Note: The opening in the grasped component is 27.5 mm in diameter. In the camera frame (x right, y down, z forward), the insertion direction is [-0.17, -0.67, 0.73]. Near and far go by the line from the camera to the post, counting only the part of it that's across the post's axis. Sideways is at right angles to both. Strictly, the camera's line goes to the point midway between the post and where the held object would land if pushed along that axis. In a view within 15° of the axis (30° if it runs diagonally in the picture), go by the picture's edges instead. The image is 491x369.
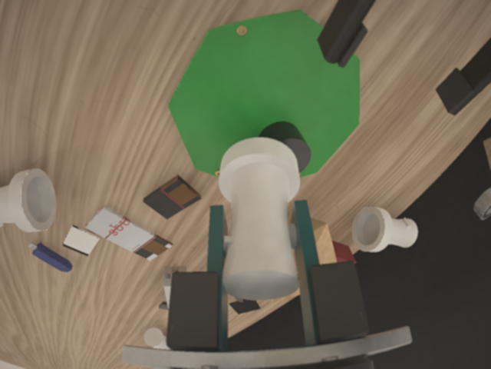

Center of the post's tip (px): (288, 159)
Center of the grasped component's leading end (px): (259, 168)
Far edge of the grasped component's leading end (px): (270, 192)
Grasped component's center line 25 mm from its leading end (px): (259, 208)
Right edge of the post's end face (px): (310, 150)
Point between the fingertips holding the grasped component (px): (258, 213)
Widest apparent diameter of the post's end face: 49 px
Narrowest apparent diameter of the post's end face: 37 px
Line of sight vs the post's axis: 41.4°
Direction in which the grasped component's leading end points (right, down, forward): [0.03, -0.72, 0.70]
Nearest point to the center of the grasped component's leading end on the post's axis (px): (290, 165)
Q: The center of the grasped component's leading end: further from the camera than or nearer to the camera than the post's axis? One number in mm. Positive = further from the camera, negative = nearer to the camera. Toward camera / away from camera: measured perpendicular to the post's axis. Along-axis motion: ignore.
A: -6
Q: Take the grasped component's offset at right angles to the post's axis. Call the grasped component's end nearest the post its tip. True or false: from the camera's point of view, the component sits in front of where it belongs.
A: True
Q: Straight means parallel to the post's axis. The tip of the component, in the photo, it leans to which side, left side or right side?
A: right
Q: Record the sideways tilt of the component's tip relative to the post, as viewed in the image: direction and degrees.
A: Right, 11.7°
